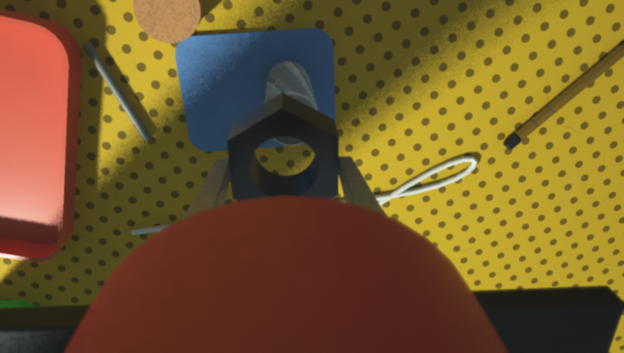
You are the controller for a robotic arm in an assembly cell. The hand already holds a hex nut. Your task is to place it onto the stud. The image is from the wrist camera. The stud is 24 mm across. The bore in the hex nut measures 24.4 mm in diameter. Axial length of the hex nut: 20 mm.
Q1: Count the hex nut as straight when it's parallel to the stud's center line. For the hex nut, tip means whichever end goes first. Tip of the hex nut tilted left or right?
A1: Right
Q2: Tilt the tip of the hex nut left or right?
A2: Left
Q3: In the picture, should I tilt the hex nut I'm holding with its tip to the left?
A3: Yes
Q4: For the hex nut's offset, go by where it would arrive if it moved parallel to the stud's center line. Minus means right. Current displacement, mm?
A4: 3.5 mm
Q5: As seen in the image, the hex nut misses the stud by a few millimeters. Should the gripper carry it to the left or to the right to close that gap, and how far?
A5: To the right, 3.5 mm
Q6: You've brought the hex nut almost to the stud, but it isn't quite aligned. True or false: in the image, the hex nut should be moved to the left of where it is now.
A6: False
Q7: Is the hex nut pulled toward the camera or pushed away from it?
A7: pushed
